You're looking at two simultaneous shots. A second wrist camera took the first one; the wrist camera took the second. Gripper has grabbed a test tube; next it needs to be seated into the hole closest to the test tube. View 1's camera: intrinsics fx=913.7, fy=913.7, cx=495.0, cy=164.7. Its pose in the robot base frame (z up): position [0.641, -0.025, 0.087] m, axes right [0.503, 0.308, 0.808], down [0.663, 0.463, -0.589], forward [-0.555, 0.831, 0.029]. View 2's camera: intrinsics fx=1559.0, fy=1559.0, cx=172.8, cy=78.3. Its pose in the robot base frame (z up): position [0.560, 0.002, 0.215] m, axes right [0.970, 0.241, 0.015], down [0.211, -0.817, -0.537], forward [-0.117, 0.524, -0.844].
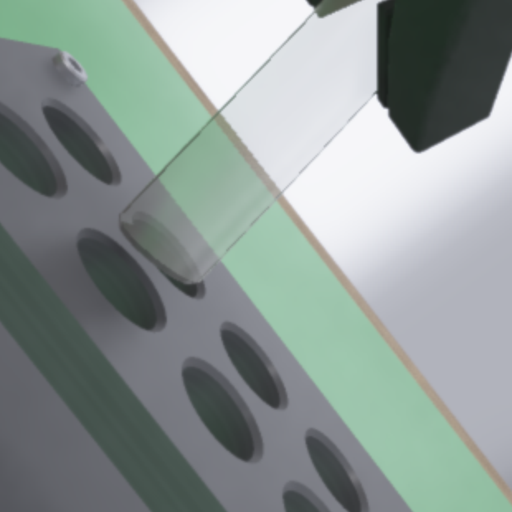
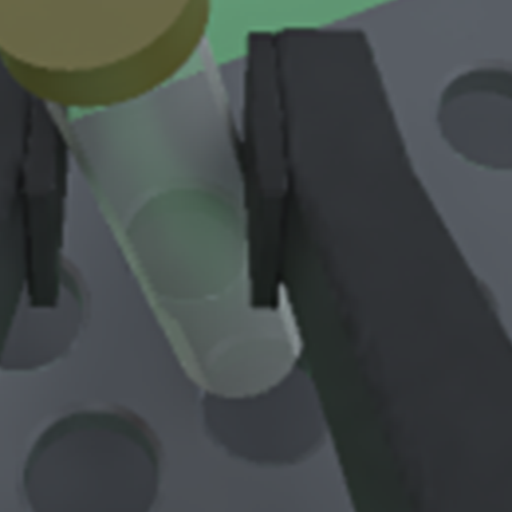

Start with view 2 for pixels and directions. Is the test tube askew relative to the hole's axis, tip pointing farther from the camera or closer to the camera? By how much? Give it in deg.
farther, 3 degrees

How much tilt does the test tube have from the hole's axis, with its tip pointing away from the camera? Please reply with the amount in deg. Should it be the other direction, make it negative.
3

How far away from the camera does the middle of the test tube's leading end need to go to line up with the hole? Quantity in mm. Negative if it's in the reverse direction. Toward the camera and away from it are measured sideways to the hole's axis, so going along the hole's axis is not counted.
-4.8

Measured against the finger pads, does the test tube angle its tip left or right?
right

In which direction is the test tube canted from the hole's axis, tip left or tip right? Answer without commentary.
right

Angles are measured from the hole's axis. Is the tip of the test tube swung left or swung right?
It's swung right.
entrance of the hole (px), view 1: [123, 279]
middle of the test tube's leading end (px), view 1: [156, 252]
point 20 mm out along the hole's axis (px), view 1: [243, 192]
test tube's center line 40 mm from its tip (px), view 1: [348, 49]
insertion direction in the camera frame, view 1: [-0.81, 0.59, -0.03]
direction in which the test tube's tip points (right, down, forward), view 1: [-0.67, 0.74, -0.09]
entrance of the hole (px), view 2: [267, 396]
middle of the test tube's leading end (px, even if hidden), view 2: [240, 340]
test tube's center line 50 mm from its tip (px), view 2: [152, 130]
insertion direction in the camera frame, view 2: [-0.01, 0.54, 0.84]
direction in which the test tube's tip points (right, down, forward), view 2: [0.20, 0.52, 0.83]
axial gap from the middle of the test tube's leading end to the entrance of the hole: 3.7 mm
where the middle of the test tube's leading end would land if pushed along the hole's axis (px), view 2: [238, 352]
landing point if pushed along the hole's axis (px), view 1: [134, 268]
